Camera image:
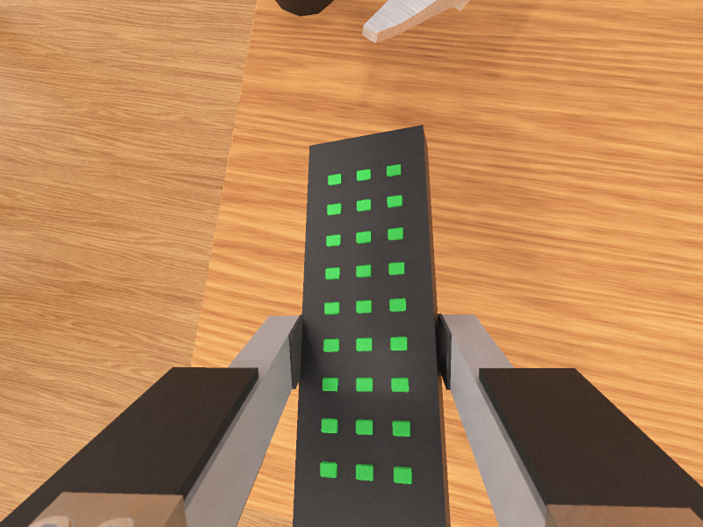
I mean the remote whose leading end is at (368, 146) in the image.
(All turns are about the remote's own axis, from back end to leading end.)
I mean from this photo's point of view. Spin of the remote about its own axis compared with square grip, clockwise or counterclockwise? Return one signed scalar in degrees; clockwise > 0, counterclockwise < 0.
-13
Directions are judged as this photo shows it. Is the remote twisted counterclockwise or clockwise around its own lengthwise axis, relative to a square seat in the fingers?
counterclockwise
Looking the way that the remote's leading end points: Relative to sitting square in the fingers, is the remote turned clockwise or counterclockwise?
counterclockwise
